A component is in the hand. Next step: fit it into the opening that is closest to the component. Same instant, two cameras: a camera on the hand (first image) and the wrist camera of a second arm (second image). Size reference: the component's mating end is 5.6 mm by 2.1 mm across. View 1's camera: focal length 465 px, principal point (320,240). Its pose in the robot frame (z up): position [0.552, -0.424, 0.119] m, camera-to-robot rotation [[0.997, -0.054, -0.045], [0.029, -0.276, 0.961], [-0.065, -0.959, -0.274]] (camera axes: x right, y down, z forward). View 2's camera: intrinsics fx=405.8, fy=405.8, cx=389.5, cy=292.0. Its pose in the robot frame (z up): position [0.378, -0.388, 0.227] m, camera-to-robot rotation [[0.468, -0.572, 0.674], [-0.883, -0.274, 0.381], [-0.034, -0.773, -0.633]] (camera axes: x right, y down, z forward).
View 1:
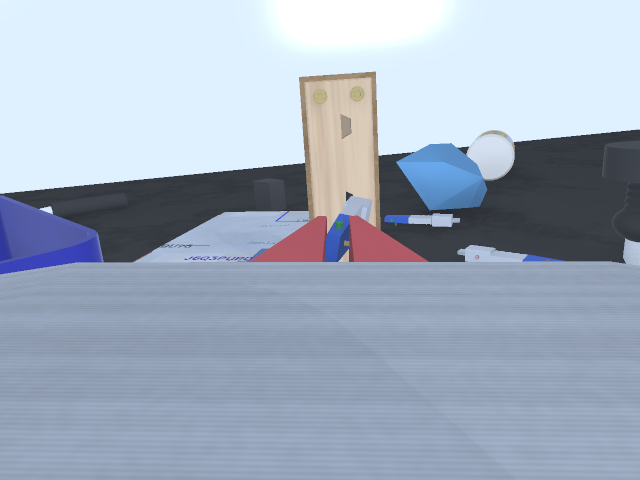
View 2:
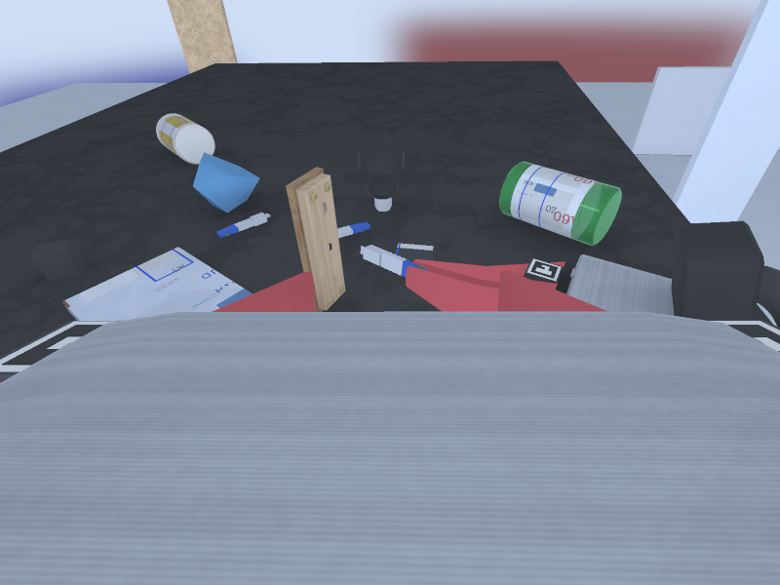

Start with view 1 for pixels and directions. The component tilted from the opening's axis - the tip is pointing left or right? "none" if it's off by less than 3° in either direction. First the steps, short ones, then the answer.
Tip at (362,205)
50 mm back along its center line: (332,247)
If it were straight, that would be at (374,248)
The difference has a component of 41.0 px left
At about 4.09 px/mm, that's 41.0 / 4.09 = 10.0 mm
Its back end leans asin(10.0 / 50) = 12° that way, so its tip points right
Answer: right

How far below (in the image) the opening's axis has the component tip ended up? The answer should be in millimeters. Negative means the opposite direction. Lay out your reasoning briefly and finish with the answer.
Tip at (362,205), opening at (349,199)
Gap along the axis ≈ 21.5 mm
Pushed straight in, it lands at (358,194)
Its miss has a component of 5.0 px toward the top of the picture
Scale that way ≈ 2.52 px/mm
Offset = 5.0 / 2.52 = 2.0 mm
Answer: -2.0

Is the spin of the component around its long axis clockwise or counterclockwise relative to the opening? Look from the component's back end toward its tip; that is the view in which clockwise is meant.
clockwise

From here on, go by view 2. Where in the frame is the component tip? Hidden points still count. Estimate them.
(361,249)

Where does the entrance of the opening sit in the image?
(330,246)

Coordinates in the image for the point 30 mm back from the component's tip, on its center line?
(398,265)

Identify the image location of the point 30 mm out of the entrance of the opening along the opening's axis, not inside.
(370,257)

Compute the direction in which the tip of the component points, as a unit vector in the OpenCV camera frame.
[-0.77, -0.38, 0.51]

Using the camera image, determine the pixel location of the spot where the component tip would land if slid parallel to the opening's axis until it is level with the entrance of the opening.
(333,241)
